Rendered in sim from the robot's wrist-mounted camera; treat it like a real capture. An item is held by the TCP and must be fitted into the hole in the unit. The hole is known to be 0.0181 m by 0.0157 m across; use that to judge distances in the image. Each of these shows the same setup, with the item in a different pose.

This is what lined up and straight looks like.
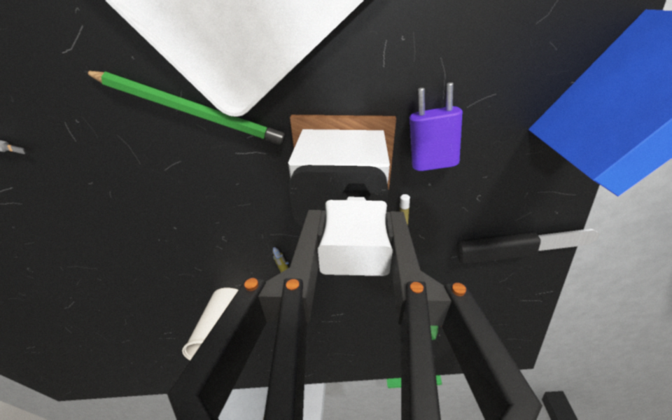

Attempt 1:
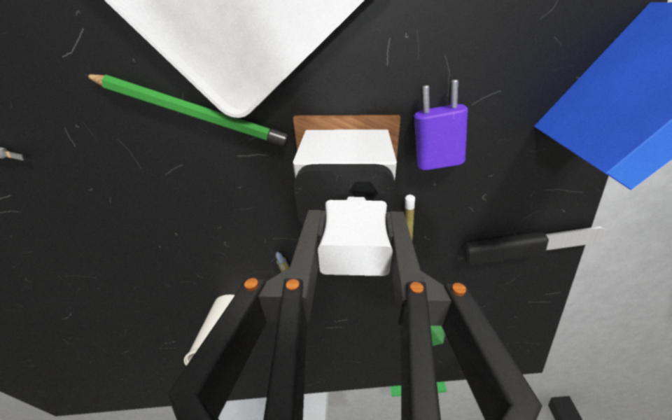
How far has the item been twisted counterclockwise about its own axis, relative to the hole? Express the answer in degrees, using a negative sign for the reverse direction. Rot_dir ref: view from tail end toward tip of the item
-0.8

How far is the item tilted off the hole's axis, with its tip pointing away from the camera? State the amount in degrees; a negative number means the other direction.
-1.3

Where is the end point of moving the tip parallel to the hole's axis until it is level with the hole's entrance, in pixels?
(355, 197)

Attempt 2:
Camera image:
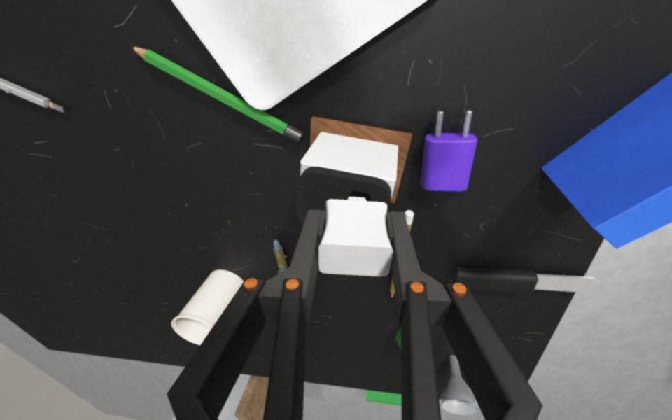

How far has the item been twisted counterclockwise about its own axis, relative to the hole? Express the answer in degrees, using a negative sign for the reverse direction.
3.5

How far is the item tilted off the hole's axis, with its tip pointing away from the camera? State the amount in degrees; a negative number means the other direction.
-0.3

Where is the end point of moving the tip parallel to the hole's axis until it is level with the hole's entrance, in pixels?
(359, 193)
